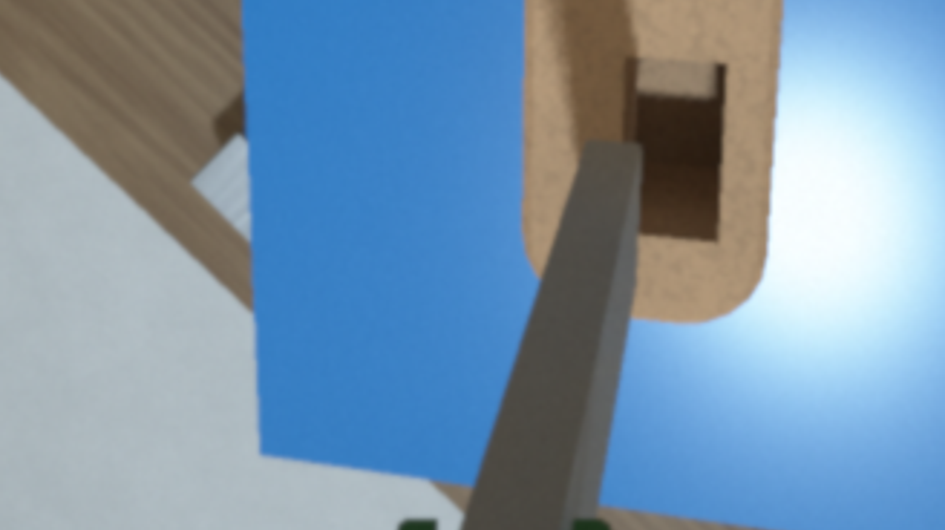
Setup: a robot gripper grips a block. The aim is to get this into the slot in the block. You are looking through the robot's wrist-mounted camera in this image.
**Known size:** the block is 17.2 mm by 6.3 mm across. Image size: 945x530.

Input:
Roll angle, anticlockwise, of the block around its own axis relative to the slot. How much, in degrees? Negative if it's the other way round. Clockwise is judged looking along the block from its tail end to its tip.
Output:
0
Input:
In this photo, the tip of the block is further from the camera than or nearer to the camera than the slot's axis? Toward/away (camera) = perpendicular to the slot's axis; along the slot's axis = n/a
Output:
further
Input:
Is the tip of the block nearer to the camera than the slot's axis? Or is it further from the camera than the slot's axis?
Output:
further
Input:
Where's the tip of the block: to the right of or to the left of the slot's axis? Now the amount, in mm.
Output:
5 mm left
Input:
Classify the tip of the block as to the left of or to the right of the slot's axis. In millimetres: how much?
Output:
5 mm left
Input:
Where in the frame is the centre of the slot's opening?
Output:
(672,150)
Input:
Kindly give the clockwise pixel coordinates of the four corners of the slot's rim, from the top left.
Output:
(624,56), (727,63), (718,243), (619,233)
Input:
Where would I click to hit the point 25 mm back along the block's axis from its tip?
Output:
(586,318)
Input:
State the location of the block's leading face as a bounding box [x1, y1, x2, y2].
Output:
[592, 144, 633, 269]
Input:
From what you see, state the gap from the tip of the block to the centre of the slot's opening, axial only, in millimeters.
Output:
8
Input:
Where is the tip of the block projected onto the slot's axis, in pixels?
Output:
(668,176)
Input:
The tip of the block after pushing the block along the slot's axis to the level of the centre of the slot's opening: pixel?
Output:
(619,180)
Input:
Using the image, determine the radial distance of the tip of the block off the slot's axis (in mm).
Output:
8
